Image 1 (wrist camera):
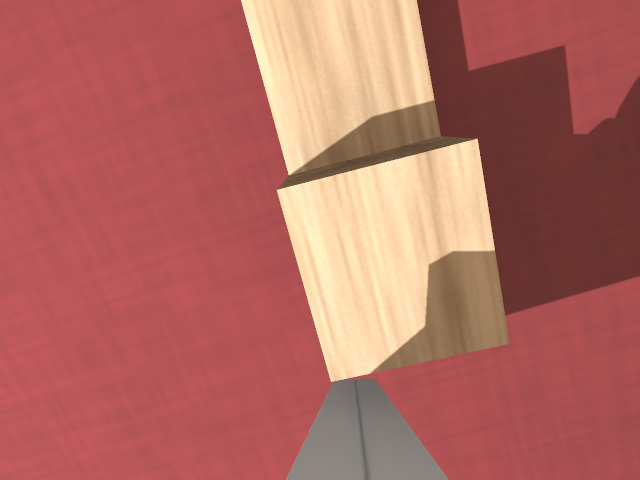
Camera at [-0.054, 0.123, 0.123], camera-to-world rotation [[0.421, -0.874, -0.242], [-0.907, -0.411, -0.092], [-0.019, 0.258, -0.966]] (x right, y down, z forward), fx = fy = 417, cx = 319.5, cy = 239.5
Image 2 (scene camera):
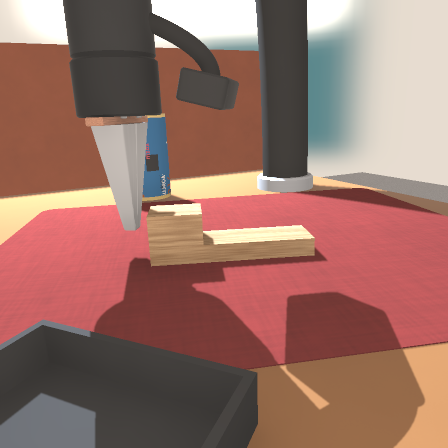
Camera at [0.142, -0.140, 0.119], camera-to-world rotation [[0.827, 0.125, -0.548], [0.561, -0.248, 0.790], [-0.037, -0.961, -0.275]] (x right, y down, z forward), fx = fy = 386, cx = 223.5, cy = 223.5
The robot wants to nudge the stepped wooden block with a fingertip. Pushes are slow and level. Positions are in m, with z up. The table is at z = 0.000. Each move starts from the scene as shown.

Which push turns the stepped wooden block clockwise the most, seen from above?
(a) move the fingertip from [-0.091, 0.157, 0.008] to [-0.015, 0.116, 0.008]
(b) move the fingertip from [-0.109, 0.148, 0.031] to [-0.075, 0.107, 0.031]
(a)

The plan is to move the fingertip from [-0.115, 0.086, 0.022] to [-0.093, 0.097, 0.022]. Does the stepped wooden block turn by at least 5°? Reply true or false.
false

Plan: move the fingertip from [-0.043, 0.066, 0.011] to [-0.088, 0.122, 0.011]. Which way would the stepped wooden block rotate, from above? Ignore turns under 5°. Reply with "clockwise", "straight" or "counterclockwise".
clockwise

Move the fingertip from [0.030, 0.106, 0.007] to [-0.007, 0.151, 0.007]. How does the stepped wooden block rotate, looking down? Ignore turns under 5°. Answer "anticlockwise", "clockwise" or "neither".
anticlockwise

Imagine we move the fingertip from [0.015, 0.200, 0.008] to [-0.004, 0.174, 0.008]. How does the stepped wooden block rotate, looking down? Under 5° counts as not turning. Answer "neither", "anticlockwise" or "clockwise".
neither
